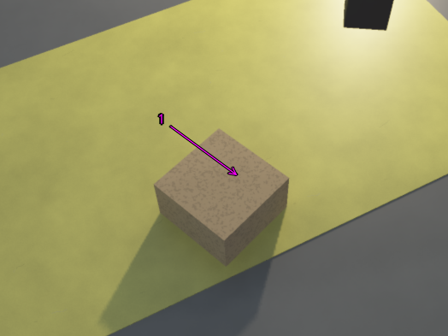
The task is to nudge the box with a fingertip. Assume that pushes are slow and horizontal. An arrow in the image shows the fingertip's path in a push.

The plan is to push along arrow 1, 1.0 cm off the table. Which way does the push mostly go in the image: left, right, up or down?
right

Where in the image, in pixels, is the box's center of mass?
[222, 195]

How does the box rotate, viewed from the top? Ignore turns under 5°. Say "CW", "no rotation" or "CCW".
CW
